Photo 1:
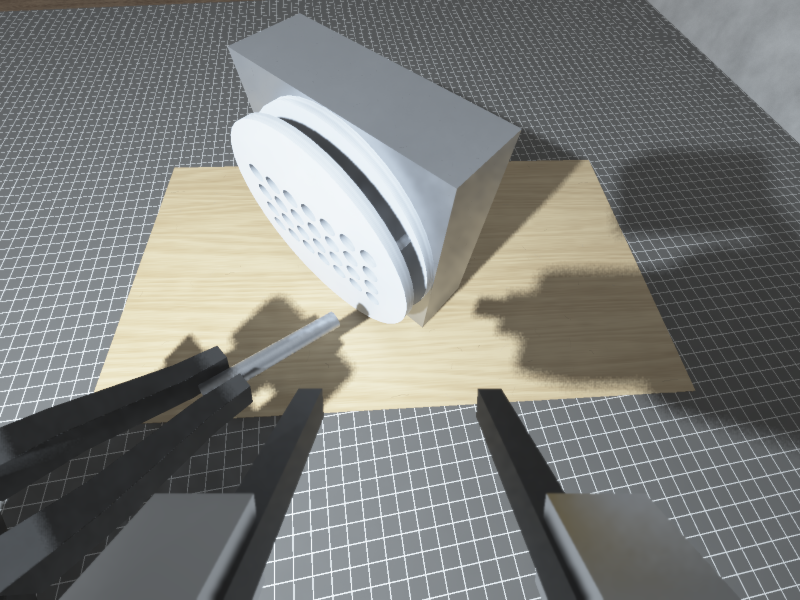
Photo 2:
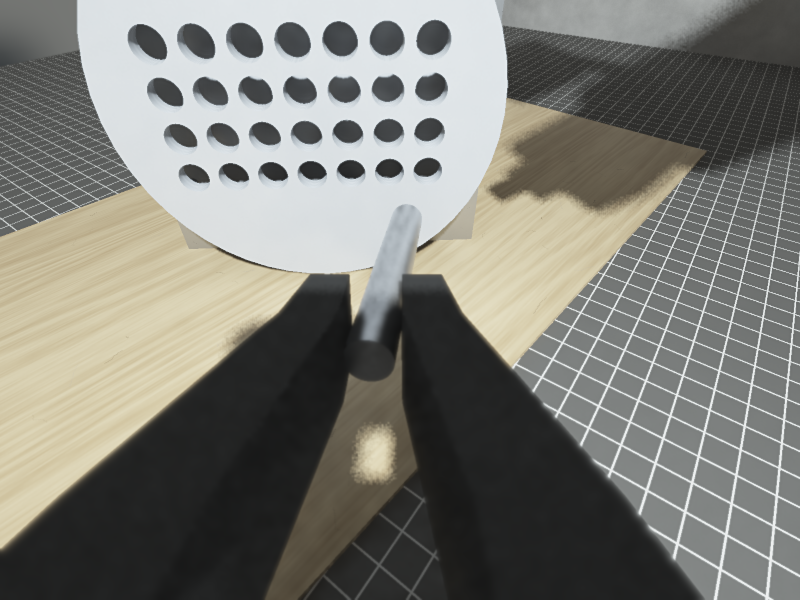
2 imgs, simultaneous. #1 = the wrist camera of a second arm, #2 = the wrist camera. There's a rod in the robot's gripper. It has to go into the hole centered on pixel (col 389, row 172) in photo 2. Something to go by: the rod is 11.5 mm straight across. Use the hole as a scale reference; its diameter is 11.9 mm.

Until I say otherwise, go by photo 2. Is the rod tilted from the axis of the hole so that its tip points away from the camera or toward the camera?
away
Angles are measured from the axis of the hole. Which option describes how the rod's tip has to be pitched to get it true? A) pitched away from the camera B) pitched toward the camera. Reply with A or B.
B
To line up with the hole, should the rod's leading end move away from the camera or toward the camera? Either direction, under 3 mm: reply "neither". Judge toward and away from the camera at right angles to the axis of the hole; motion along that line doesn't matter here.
toward
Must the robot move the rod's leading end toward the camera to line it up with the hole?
yes
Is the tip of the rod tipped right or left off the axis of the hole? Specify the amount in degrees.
right, 9 degrees
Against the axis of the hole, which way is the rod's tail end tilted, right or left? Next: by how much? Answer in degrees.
left, 9 degrees
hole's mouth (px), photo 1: (355, 284)
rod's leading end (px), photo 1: (335, 319)
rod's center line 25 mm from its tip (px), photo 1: (301, 338)
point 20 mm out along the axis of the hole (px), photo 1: (334, 304)
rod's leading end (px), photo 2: (406, 218)
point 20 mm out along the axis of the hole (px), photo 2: (391, 197)
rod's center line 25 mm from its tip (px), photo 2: (399, 246)
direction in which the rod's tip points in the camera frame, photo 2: [0.12, -0.53, 0.84]
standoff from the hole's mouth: 25.6 mm
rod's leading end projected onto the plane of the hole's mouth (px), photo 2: (402, 185)
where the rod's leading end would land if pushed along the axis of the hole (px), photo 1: (361, 293)
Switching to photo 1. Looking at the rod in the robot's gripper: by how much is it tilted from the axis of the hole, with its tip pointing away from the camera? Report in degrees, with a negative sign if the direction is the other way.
6
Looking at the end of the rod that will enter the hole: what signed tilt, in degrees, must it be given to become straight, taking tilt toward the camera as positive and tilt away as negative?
6°
